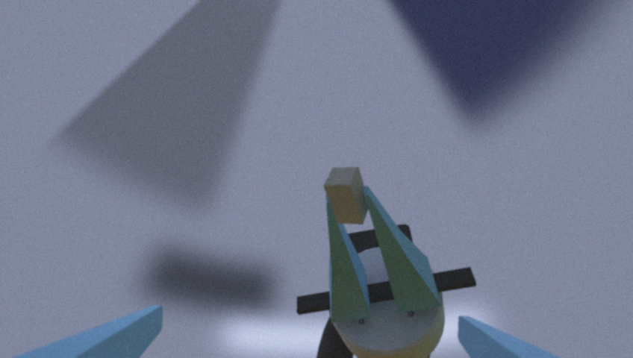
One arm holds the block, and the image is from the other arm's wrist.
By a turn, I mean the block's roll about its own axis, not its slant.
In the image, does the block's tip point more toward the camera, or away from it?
Toward
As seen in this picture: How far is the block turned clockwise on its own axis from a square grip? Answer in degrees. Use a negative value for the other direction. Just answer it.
19
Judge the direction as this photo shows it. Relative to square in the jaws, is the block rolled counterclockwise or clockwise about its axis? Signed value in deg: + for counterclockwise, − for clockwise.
-19
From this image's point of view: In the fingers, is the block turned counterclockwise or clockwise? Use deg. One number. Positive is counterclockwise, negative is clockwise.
-19
